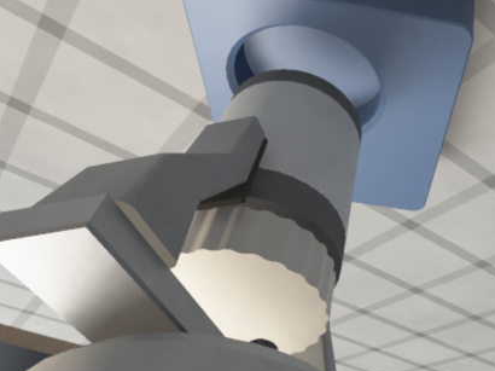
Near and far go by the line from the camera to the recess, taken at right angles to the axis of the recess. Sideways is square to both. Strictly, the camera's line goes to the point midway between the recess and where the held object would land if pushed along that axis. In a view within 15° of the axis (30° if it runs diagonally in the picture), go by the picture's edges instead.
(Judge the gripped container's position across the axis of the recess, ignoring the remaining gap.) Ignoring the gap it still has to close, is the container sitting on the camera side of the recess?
No

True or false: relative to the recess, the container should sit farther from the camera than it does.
False

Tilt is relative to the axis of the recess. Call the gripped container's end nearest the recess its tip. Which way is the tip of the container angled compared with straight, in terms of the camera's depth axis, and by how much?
Away from the camera, 14°

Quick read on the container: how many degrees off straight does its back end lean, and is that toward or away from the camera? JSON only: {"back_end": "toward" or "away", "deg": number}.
{"back_end": "toward", "deg": 14}

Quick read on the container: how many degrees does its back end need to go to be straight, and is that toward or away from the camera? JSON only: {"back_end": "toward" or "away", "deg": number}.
{"back_end": "away", "deg": 14}
